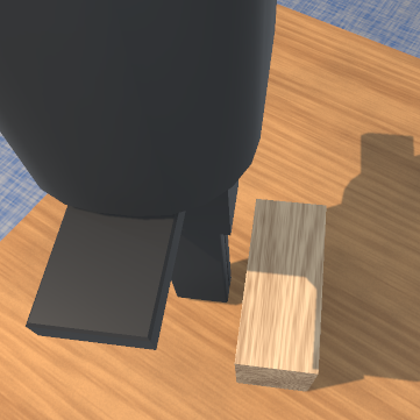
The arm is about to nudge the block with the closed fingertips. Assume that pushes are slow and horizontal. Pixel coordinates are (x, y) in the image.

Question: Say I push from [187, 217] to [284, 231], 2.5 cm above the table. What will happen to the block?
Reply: It slides, and turns clockwise by about 30° (seen from above).
